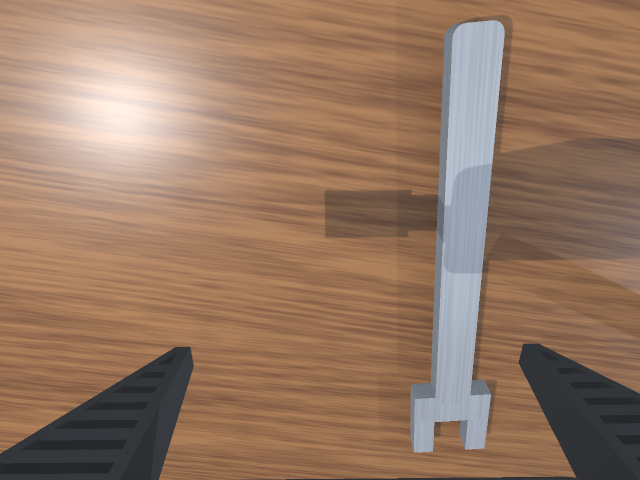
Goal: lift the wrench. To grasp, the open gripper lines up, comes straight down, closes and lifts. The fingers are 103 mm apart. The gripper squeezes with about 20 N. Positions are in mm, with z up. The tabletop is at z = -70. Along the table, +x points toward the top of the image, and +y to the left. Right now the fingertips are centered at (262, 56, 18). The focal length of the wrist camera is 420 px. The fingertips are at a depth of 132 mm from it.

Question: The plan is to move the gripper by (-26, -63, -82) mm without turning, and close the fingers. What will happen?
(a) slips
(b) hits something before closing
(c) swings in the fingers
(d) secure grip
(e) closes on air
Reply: d

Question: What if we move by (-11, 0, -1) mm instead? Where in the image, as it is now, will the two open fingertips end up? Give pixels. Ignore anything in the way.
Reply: (197, 380) and (512, 377)

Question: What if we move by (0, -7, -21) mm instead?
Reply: (227, 316) and (514, 313)

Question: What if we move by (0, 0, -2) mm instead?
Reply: (194, 351) and (517, 348)

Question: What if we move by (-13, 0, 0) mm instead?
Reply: (197, 388) and (513, 385)

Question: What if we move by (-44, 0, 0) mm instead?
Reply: (208, 452) and (495, 449)

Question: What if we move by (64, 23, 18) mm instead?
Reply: (18, 176) and (514, 171)

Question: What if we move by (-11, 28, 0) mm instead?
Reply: (109, 383) and (427, 380)
